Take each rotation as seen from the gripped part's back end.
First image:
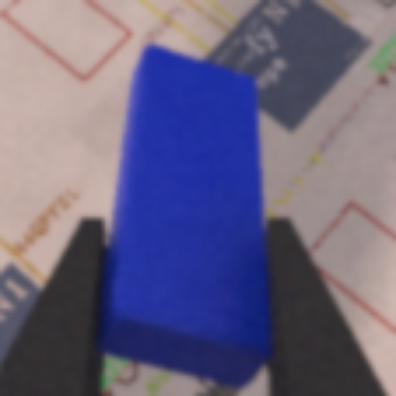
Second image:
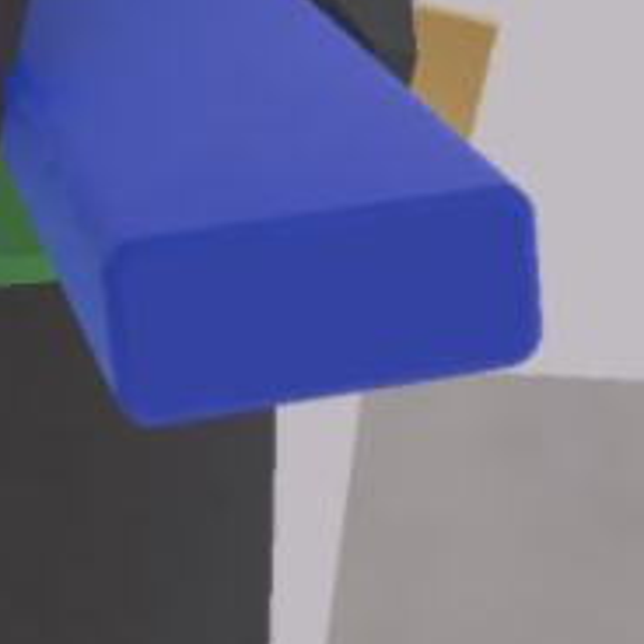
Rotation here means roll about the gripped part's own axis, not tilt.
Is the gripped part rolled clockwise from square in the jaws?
Yes
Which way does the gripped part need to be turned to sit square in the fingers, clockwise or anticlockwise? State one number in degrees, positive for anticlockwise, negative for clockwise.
+21
